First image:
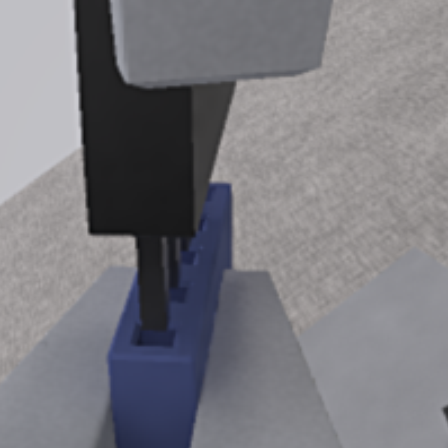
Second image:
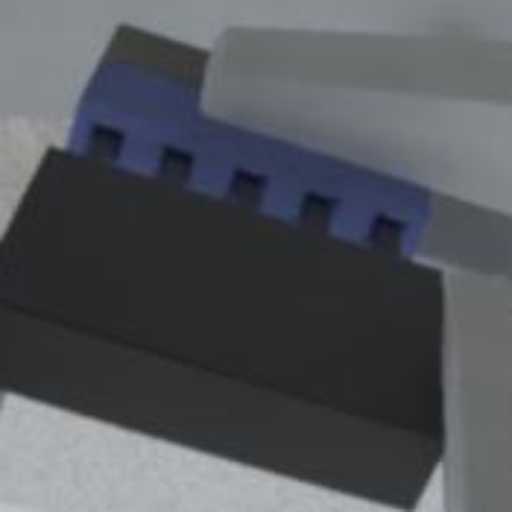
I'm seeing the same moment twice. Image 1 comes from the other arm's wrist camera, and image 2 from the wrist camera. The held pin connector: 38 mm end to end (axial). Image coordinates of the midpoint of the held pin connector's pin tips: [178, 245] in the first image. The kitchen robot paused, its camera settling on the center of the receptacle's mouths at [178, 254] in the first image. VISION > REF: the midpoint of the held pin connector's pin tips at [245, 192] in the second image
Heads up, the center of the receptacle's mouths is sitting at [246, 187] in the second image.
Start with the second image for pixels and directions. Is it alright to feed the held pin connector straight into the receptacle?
Yes. It's lined up and straight, so push it straight in.
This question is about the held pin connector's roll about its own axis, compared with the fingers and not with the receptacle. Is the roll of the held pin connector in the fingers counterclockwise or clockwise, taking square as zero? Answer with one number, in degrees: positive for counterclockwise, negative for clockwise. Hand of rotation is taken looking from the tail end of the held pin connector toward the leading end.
-19
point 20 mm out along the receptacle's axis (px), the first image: [173, 70]
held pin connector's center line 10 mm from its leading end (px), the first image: [175, 156]
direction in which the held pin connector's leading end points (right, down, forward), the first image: [-0.02, 0.89, 0.45]
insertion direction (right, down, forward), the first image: [-0.02, 0.89, 0.45]
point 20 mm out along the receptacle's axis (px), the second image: [225, 286]
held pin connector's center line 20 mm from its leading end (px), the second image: [224, 293]
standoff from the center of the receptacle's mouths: 1 mm
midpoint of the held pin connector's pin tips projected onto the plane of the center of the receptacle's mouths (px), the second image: [246, 187]
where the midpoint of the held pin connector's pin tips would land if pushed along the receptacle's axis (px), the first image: [178, 254]
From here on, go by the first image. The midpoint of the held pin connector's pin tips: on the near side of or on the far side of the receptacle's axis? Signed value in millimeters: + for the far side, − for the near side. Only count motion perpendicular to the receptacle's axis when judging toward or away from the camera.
0
